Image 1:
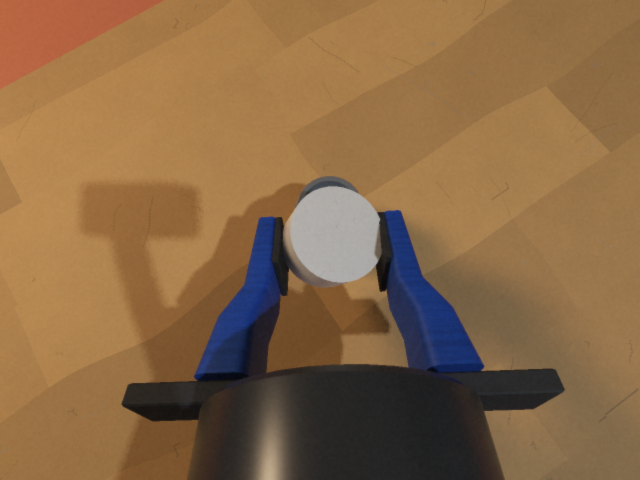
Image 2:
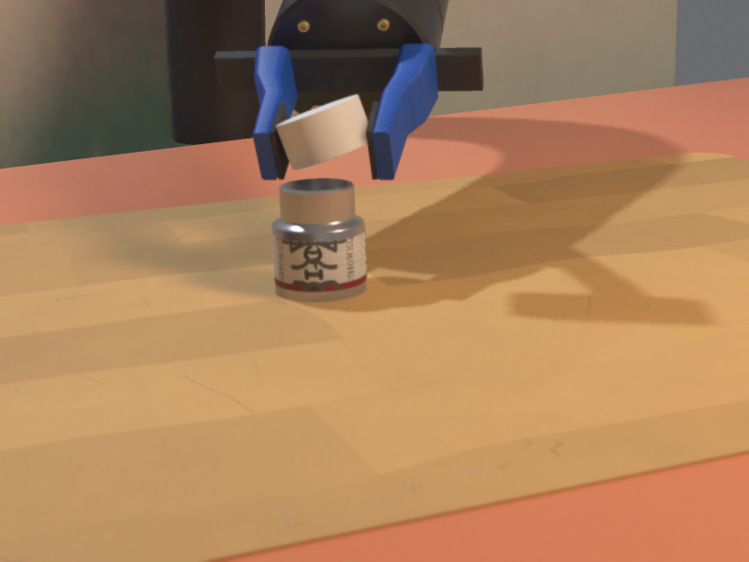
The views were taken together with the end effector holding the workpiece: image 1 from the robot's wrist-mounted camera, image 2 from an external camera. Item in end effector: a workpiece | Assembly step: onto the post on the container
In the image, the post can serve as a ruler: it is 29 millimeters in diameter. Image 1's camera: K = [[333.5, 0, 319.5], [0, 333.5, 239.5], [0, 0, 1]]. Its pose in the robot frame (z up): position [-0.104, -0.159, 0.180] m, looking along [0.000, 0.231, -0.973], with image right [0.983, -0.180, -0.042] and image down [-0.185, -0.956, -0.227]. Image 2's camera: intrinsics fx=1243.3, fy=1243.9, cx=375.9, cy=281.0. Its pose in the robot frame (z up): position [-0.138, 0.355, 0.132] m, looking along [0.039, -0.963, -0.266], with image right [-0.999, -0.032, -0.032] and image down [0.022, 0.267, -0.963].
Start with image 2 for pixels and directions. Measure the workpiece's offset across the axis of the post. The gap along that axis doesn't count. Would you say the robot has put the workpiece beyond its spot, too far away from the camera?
Yes
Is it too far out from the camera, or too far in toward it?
Too far out from the camera, 17.7 mm.
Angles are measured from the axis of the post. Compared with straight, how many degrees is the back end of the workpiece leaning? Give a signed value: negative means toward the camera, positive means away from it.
+4°
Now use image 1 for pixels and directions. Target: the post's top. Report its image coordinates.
(329, 206)
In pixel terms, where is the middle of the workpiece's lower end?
(323, 244)
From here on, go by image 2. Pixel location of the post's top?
(316, 184)
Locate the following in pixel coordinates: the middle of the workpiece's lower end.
(333, 154)
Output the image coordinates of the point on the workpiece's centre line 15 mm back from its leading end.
(320, 118)
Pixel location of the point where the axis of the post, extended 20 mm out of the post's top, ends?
(314, 132)
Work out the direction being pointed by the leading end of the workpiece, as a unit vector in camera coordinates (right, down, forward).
[0.35, 0.92, 0.19]
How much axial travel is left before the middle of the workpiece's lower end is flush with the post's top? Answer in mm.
8.4 mm
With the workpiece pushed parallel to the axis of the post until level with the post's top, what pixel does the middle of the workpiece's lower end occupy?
(334, 175)
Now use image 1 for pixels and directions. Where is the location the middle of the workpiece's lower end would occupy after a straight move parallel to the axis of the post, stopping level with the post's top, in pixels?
(324, 248)
